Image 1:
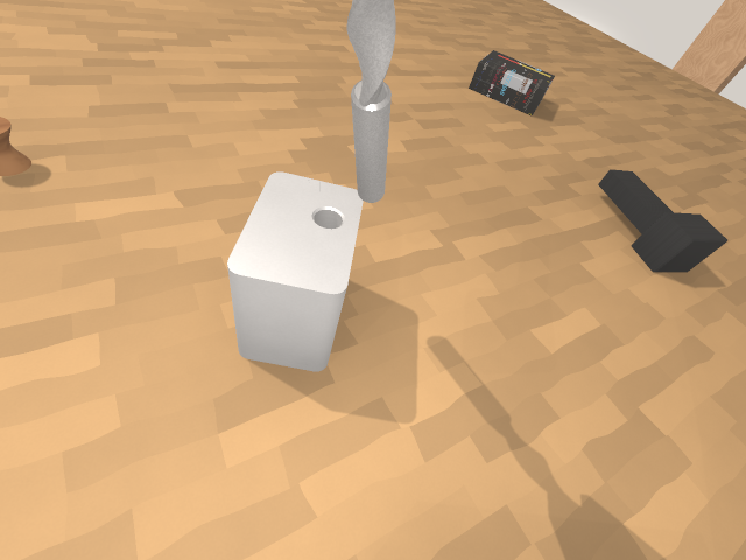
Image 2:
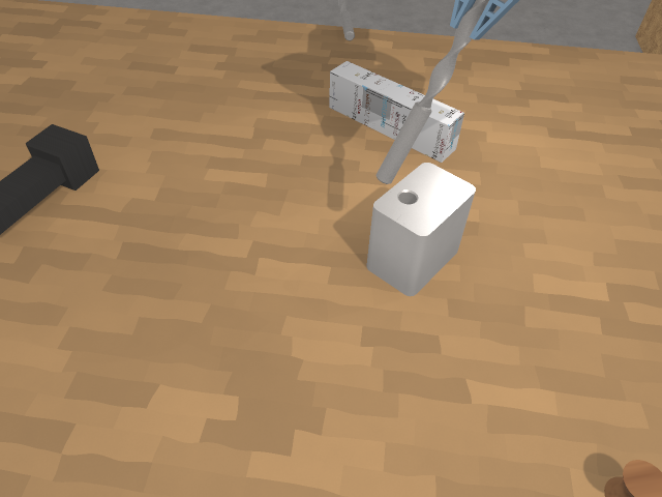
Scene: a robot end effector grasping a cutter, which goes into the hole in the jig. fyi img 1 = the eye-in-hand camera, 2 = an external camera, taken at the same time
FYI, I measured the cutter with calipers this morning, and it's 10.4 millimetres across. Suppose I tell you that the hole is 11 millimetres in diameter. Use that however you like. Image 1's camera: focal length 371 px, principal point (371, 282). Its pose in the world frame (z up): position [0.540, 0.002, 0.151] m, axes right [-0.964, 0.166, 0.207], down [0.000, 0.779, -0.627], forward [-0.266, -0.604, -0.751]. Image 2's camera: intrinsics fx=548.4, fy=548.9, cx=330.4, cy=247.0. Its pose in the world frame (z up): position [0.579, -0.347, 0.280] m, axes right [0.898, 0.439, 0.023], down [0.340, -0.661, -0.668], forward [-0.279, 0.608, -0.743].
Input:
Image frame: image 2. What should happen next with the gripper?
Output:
Swing the cutter's top 20° left and 17° to the near side, pivoting on its bottom. Shift the cutter 15.9 mm right and 0.5 mm to the near side. Then guide it straight in.
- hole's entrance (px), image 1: (328, 217)
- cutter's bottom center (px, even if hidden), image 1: (371, 192)
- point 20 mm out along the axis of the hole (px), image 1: (335, 173)
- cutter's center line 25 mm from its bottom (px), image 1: (371, 151)
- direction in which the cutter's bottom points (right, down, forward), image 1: [0.00, 0.28, 0.96]
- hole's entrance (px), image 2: (407, 197)
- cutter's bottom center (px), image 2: (383, 180)
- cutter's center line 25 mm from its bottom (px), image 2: (403, 144)
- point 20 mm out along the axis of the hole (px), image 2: (412, 171)
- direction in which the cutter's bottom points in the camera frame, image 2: [-0.41, 0.75, 0.52]
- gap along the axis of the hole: 10.3 mm
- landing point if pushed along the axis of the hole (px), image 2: (381, 192)
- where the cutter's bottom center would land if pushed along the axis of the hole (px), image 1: (365, 212)

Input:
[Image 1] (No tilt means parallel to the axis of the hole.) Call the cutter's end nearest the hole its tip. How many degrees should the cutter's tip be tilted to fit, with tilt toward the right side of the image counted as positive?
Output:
-9°

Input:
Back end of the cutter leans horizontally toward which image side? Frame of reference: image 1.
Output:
Left

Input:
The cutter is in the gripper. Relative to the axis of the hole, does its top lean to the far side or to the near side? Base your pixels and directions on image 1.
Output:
near side
